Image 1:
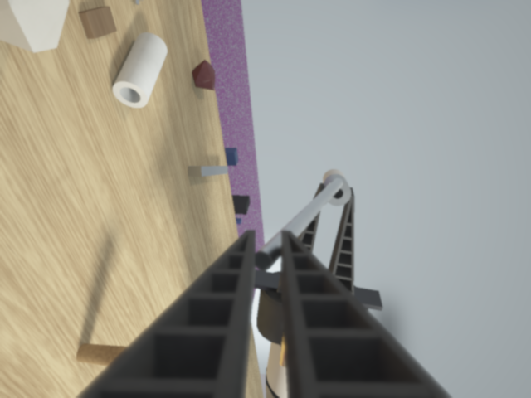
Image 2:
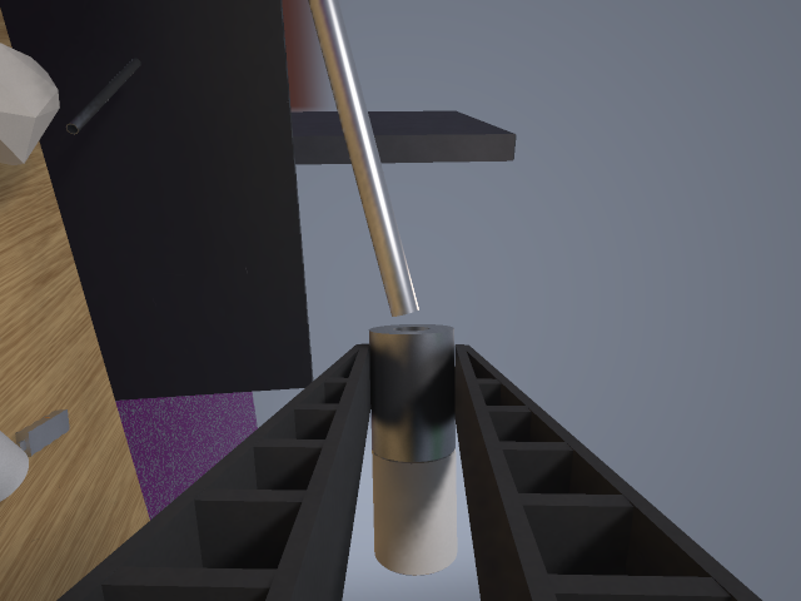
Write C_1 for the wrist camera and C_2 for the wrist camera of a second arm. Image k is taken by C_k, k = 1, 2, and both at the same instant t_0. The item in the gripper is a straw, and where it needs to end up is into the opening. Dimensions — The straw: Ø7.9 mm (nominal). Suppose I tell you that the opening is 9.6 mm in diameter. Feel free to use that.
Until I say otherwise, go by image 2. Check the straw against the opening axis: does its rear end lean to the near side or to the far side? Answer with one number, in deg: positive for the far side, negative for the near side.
-1
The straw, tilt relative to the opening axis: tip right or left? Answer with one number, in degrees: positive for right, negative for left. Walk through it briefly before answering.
Tip at (405, 313)
50 mm back along its center line: (358, 135)
If it were straight, that would be at (401, 129)
The difference has a component of 42.8 px left
At about 3.68 px/mm, that's 42.8 / 3.68 = 11.6 mm
Its rear end leans asin(11.6 / 50) = 13° that way, so its tip points right
So: +13
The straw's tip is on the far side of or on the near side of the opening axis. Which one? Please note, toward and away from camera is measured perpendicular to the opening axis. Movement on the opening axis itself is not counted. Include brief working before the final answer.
Image 2: tip at (405, 313), opening at (411, 328)
Image 1: tip at (338, 182), opening at (337, 193)
Let g be the gap along the axis, d the offset away from image 2's camera, and s the offset to the right in image 2
s ≈ -1.5 mm
In image 2 it looks 4.4 mm out along the axis: 0.99 g + 0.12 d = 4.4
In image 1 it looks -8.3 mm out along the axis: 0.24 g - 0.88 d + 0.42 s = -8.3
Solving: g = 3.3 mm, d = 9.6 mm
So: far side
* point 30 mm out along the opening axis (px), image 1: (340, 202)
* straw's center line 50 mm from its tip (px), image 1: (325, 195)
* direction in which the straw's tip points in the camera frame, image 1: [0.37, -0.22, 0.90]
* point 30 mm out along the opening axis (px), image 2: (409, 212)
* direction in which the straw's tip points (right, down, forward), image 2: [0.25, 0.96, 0.07]
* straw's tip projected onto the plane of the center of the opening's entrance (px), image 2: (405, 324)
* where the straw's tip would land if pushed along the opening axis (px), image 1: (337, 182)
